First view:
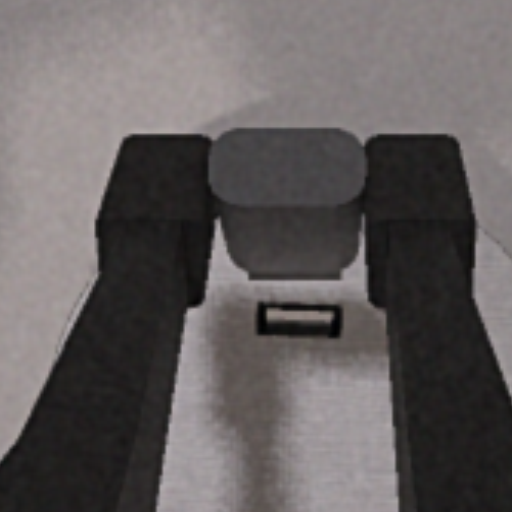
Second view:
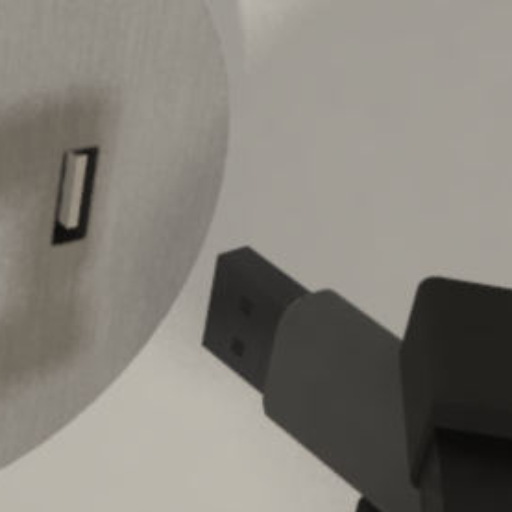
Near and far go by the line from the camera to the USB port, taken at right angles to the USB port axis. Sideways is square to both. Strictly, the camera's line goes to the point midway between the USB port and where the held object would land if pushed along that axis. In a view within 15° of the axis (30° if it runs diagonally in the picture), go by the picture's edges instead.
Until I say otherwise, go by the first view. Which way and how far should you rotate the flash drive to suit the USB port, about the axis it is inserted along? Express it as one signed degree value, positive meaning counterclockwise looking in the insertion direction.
-2°
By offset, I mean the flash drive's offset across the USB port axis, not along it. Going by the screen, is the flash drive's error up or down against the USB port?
The error is up on the screen.
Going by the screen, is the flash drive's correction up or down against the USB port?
The correction is down on the screen.
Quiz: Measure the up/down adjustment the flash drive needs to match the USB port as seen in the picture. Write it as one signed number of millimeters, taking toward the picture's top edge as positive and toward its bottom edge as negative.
-2.3 mm
